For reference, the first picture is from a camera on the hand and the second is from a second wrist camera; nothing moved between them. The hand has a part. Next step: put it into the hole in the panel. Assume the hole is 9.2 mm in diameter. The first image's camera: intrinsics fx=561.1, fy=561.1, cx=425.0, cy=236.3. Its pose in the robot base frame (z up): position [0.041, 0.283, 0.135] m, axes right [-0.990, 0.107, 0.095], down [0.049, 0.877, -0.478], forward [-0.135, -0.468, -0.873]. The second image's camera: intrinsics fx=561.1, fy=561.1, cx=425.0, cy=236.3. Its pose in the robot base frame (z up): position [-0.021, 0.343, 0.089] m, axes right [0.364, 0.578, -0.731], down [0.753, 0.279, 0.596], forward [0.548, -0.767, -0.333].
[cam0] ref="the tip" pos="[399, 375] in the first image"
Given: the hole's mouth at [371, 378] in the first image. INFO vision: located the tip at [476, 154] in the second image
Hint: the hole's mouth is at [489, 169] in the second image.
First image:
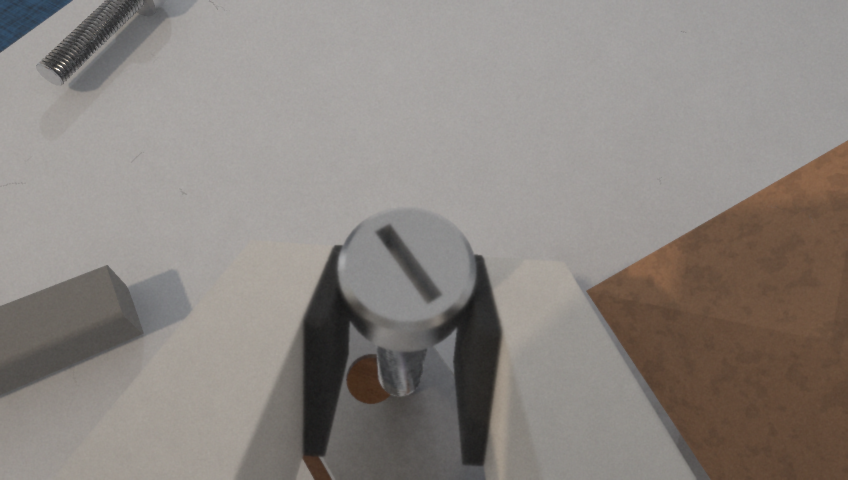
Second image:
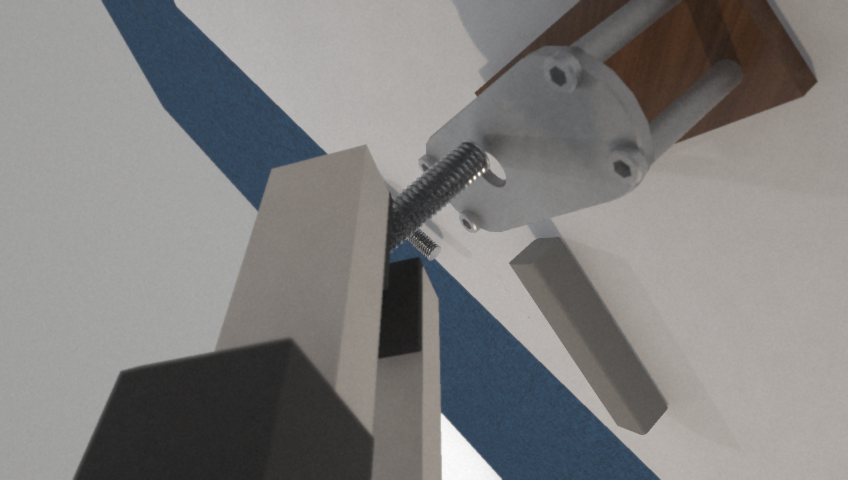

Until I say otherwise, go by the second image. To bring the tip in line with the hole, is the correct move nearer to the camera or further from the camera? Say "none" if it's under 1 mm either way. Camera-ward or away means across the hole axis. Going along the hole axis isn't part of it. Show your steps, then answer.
The second image: tip at [476, 154], hole at [489, 169]
The first image: tip at [399, 375], hole at [371, 378]
Let g be the gap along the axis, d the offset away from the second image's camera, and s the offset downward in the second image
s ≈ -4.0 mm
In the second image it looks 0.3 mm out along the axis: 0.88 g + 0.48 d + 0.01 s = 0.3
In the first image it looks 5.1 mm across the axis (right is positive): -0.63 d - 0.78 s = 5.1
Solving: g = 2.1 mm, d = -3.1 mm
Answer: further
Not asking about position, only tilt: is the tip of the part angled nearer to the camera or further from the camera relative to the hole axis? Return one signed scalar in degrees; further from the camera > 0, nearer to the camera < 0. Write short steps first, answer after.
If it were straight, the part would be seen about 61° from end-on
It's seen about 63° from end-on
Its tail end leans 63 - 61 = 2° further from the camera, so its tip points nearer to the camera
Answer: -2
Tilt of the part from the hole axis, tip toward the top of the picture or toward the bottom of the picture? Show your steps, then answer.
Tip at [476, 154]
20 mm back along its center line: [404, 214]
If it were straight, that would be at [403, 211]
The difference has a component of 2.8 px toward the bottom of the picture
At about 5.22 px/mm, that's 2.8 / 5.22 = 0.5 mm
Its tail end leans asin(0.5 / 20) = 1° that way, so its tip points toward the top of the picture
Answer: up
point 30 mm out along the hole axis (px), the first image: [374, 321]
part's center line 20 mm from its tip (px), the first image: [402, 339]
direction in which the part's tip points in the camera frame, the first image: [-0.06, 0.48, 0.87]
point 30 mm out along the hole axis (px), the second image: [381, 256]
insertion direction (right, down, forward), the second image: [0.73, -0.60, 0.33]
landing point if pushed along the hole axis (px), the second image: [483, 149]
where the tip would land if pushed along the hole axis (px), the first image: [399, 378]
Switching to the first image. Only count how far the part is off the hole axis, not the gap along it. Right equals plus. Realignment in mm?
-5.1 mm
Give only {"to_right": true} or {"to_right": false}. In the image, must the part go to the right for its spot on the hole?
{"to_right": false}
